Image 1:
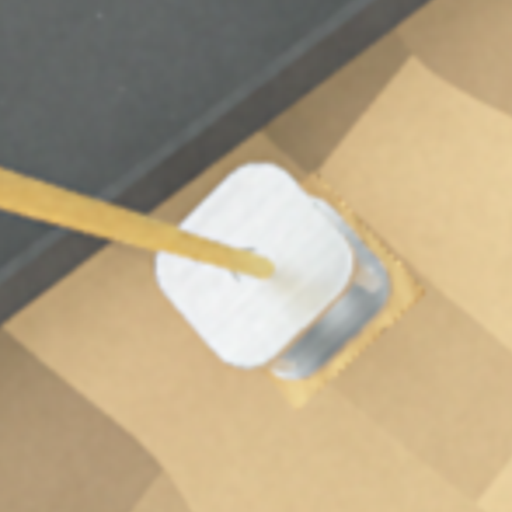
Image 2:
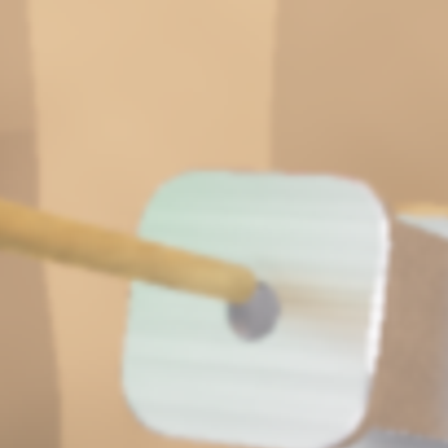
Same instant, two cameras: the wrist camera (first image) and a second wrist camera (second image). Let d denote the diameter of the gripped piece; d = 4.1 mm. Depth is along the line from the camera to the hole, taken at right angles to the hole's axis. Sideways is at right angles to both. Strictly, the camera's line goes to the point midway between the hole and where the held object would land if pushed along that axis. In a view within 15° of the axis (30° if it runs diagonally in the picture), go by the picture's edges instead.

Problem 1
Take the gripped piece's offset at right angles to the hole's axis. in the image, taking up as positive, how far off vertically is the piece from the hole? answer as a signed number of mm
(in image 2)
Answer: +2.3 mm

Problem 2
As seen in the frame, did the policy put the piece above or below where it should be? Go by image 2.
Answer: Above

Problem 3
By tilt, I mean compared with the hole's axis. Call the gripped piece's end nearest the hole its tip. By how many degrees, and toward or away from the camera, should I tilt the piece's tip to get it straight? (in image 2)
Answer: 4 degrees, toward the camera.

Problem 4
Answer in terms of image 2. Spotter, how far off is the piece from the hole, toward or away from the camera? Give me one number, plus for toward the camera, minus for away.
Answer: -2.3 mm
